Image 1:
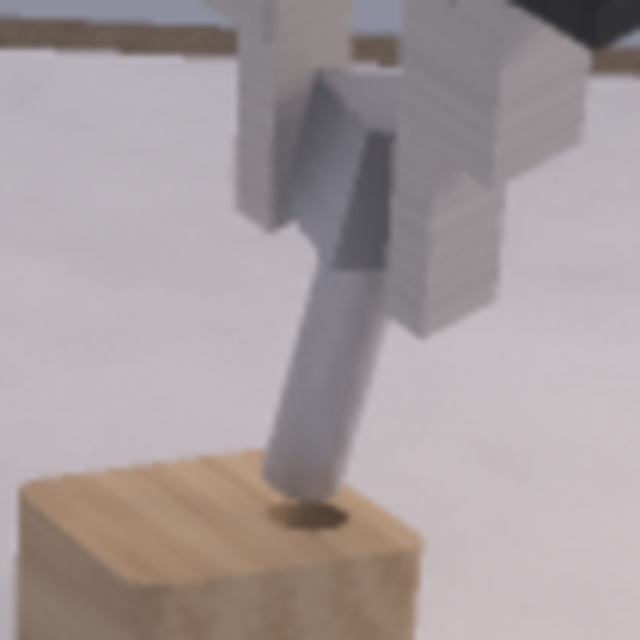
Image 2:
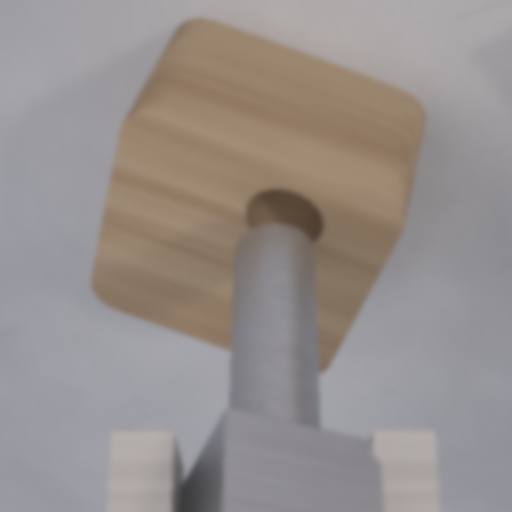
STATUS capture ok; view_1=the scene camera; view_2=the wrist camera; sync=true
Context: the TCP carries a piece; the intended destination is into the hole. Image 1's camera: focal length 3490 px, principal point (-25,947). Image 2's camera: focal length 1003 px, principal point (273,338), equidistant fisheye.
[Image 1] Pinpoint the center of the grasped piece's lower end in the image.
(300,480)

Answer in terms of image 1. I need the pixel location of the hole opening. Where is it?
(307,515)

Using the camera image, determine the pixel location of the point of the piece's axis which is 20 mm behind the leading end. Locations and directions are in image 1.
(336,352)

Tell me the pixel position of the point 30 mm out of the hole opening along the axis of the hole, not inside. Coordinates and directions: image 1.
(322,306)

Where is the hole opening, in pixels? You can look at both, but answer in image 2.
(284,219)

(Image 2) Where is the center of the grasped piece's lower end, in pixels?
(274,253)

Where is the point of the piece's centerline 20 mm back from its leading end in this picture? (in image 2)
(274,359)

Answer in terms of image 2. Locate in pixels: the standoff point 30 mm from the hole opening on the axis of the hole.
(231,377)

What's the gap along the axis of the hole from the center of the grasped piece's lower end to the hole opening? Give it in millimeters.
5.5 mm

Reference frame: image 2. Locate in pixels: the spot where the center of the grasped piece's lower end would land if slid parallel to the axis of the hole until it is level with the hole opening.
(283,227)

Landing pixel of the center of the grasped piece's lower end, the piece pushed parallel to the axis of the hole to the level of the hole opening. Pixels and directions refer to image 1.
(298,517)

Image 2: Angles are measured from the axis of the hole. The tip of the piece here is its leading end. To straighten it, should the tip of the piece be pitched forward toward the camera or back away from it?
The tip should be pitched forward toward the camera.

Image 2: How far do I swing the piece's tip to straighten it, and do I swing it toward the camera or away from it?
5°, toward the camera

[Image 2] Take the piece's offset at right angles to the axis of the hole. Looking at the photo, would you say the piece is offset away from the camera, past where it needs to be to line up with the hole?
Yes

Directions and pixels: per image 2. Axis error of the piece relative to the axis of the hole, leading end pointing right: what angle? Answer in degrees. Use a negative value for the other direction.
-13

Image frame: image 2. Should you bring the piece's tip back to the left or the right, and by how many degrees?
The right, 13°
